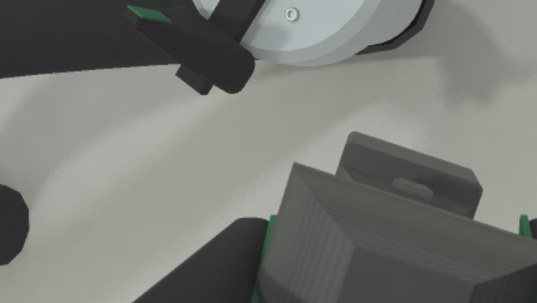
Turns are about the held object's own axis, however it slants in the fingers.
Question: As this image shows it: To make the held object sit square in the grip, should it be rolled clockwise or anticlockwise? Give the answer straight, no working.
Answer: Anticlockwise
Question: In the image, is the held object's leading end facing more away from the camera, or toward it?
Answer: Away
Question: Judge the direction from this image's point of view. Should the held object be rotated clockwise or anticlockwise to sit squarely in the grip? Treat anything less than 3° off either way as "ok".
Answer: Anticlockwise
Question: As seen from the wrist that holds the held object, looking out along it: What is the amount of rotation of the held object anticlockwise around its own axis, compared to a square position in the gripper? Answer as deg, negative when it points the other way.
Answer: -18
